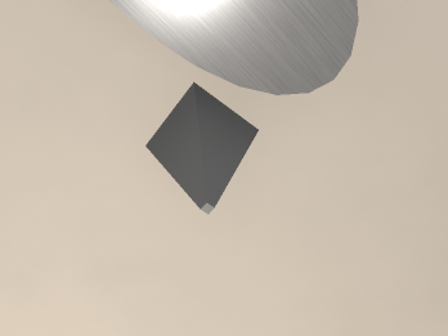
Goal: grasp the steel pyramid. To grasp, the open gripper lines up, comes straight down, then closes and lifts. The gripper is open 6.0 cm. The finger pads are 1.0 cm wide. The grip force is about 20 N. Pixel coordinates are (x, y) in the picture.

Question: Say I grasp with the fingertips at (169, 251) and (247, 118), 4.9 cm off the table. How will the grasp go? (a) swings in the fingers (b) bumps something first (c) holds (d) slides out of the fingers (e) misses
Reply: c
